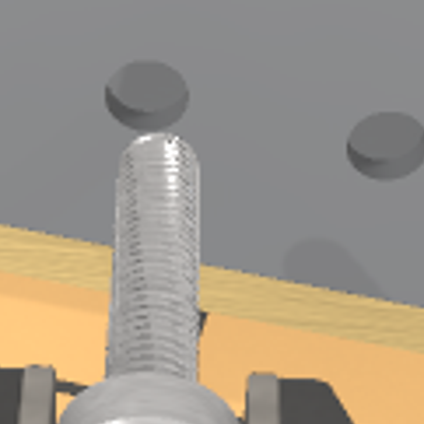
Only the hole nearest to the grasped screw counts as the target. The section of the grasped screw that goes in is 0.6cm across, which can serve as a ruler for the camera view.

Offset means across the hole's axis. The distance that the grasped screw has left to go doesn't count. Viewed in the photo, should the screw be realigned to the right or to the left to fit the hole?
Left
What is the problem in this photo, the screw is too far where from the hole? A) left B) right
B
